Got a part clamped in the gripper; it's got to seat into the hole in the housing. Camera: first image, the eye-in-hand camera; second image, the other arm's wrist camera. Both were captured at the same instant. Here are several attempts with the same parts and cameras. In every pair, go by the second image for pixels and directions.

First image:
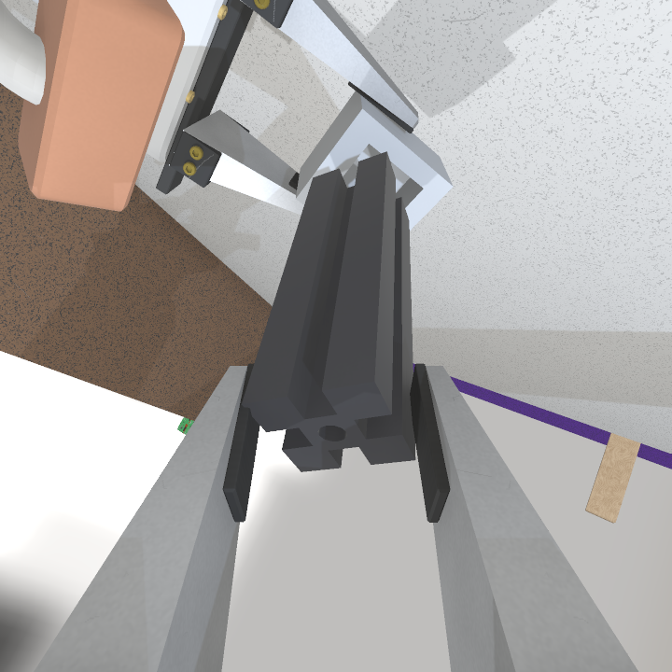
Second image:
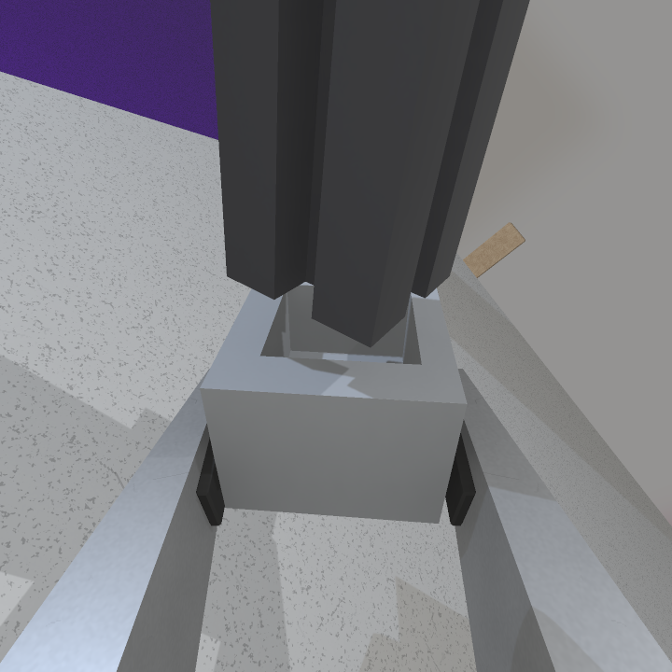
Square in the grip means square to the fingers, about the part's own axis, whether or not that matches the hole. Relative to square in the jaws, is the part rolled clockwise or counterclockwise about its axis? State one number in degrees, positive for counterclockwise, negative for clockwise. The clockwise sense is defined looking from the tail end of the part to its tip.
22

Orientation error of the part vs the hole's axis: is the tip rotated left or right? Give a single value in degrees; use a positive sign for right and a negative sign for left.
-5

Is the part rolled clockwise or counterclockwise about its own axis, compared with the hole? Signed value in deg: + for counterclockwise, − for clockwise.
-31

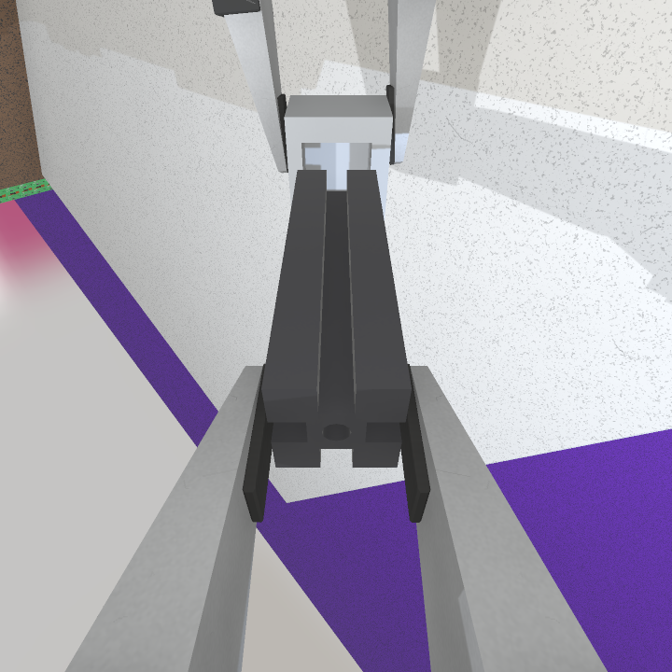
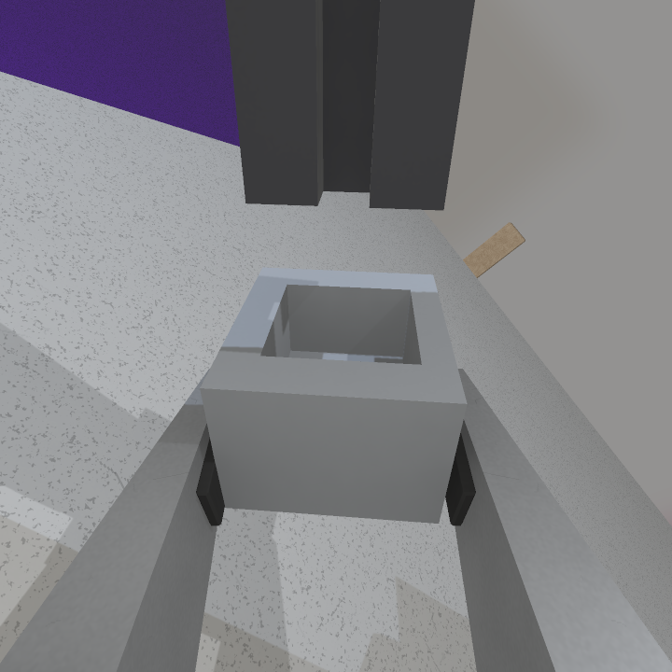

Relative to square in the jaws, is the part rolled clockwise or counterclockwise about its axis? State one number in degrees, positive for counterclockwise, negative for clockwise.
0

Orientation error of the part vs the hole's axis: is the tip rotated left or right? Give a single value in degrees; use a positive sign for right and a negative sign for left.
0

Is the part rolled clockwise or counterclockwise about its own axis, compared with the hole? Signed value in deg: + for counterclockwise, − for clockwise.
0

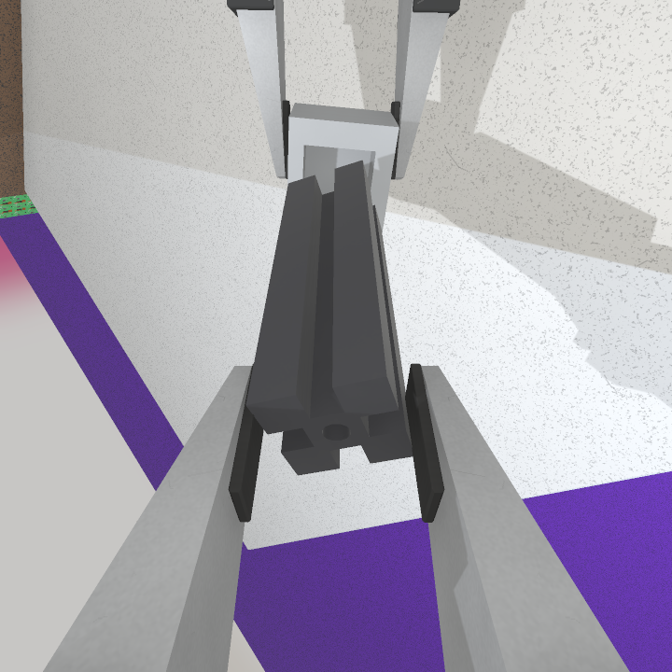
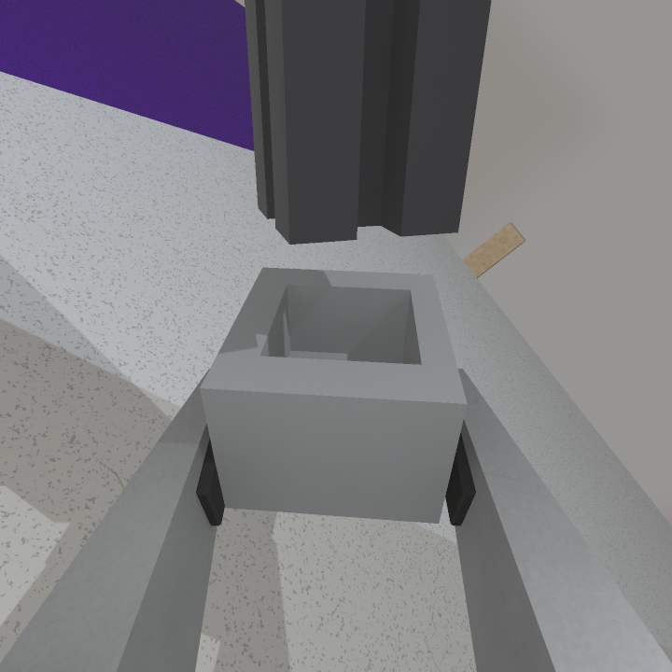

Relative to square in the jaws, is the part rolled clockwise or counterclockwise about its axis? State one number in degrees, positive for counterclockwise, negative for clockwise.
18

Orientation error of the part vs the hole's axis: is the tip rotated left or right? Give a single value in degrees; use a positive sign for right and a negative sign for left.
0

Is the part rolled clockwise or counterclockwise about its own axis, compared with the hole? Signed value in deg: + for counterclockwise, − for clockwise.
23

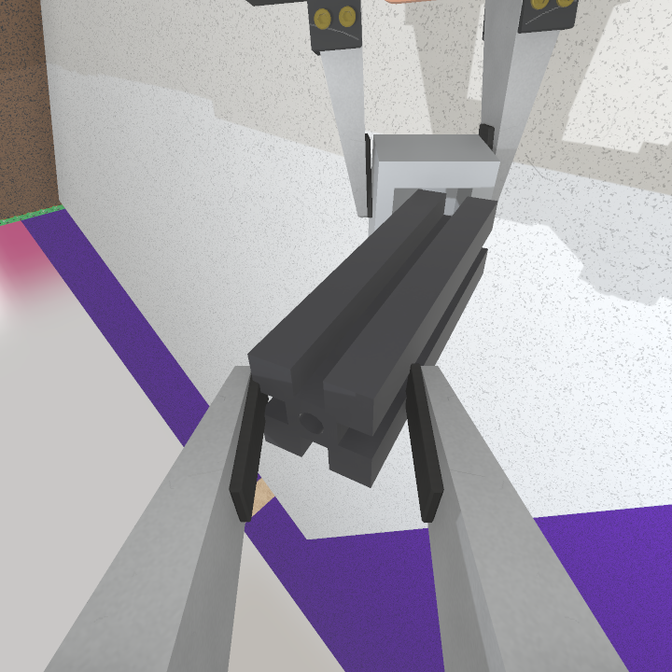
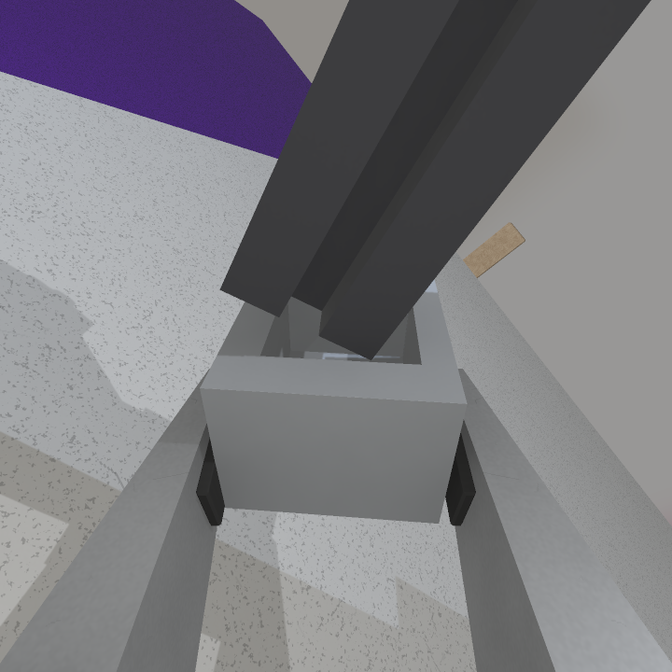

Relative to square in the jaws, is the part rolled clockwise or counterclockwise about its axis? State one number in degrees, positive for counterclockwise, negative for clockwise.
2

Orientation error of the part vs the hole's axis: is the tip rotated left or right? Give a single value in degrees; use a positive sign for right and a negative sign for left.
-28

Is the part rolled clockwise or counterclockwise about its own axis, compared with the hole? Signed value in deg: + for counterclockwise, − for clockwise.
2

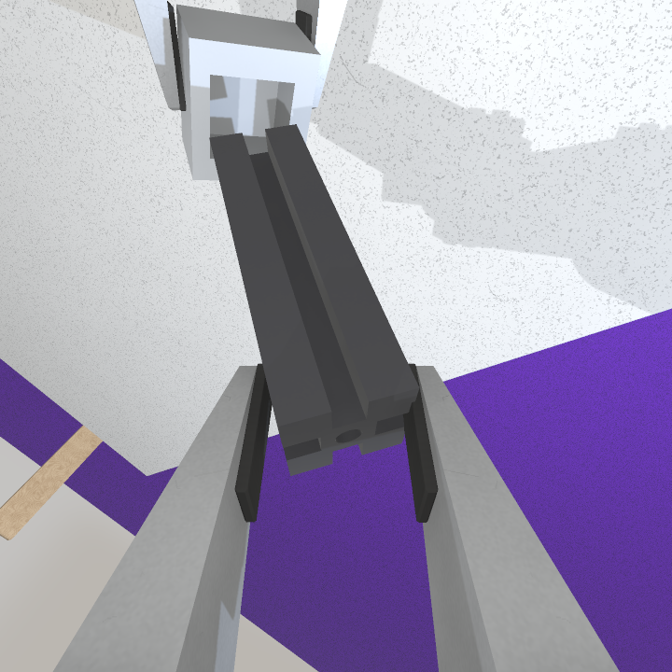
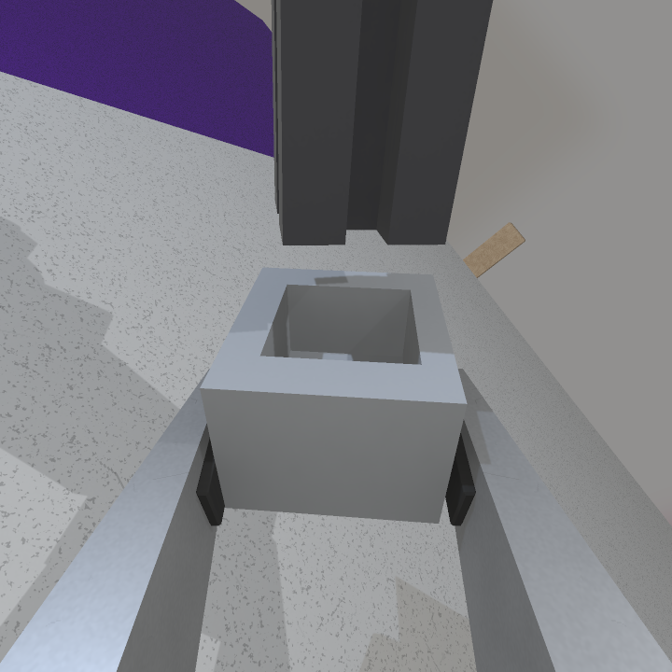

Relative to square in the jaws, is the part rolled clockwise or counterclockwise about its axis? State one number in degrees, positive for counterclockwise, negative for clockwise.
0

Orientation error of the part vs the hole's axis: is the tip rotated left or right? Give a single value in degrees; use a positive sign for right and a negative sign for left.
-2

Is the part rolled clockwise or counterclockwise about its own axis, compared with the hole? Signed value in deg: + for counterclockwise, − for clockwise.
14
